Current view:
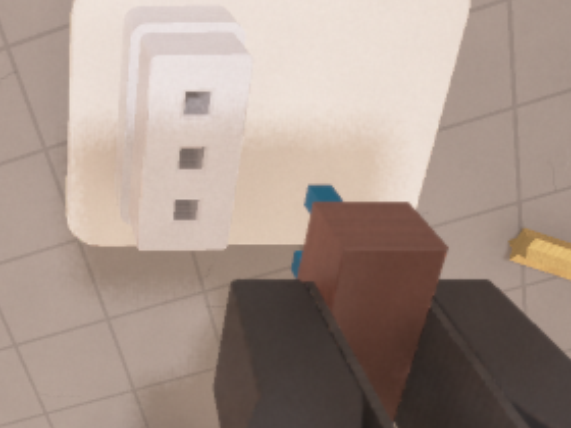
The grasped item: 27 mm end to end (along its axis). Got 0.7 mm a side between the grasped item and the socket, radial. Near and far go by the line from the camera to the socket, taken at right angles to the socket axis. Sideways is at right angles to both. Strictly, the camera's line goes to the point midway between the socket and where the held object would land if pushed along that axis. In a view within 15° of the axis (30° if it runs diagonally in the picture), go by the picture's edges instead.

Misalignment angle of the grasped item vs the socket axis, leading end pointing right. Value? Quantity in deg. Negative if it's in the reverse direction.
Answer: 0.0
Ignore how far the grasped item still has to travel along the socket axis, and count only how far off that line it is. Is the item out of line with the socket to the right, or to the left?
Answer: right
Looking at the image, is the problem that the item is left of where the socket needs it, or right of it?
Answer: It's right of it.
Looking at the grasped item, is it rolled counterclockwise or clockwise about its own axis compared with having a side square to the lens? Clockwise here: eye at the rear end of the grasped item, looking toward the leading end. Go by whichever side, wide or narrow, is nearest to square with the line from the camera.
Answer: Clockwise
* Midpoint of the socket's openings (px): [191, 159]
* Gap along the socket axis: 40 mm
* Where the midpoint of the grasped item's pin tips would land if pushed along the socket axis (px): [244, 156]
